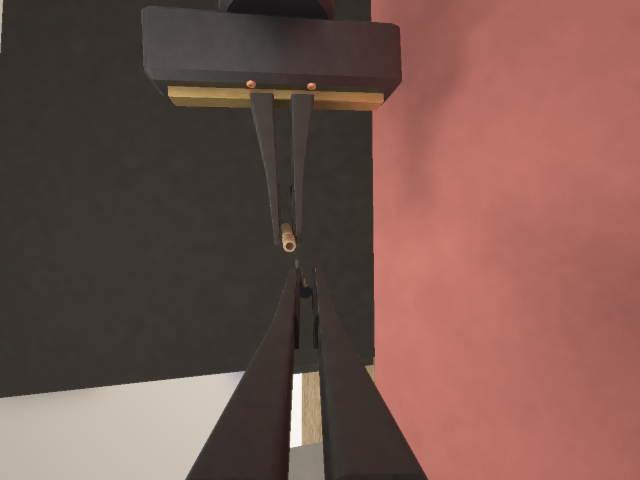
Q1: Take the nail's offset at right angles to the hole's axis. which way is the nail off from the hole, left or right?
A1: right

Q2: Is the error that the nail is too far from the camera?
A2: Yes

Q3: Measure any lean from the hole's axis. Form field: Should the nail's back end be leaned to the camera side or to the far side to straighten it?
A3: The back end should be leaned 3° to the camera side.

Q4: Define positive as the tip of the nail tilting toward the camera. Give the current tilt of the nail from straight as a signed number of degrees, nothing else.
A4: 3

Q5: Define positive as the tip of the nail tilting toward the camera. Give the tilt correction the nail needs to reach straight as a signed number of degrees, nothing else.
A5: -3
